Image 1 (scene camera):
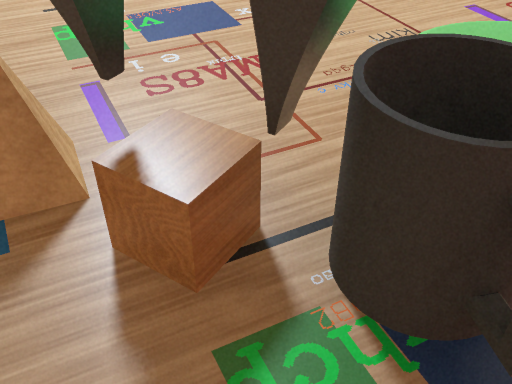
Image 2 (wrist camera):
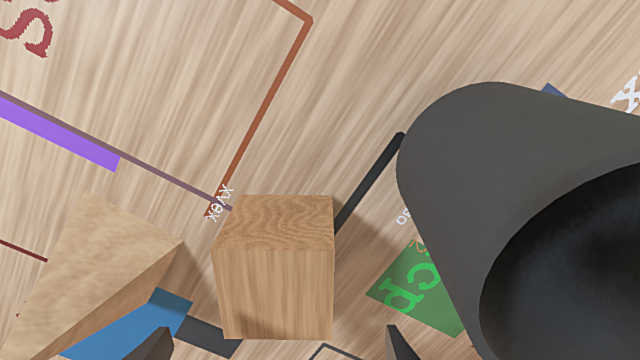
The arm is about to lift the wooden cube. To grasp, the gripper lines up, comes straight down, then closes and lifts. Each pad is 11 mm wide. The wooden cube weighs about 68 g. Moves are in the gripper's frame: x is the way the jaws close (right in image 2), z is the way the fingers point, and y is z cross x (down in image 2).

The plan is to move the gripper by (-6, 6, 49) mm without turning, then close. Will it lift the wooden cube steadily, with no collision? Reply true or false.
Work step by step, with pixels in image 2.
Open fingertips: (205, 261) and (355, 259)
Their height above the table: 21 mm
Way in: clear.
The fingers overlap it by 28 mm from their tips.
Width at the pads: 48 mm
Once gripped, the pads press on it head-on.
Weight: about 68 g
Center of mass: (282, 261), 2 mm horizontally from the middle of where it's gripped
The pads can hold that.
Answer: true

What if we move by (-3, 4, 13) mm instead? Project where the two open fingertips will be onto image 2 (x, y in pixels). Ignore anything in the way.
(180, 315) and (371, 314)

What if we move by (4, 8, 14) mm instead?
(200, 320) and (387, 318)

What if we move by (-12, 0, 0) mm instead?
(138, 336) and (351, 334)

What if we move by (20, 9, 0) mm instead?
(232, 354) and (441, 352)
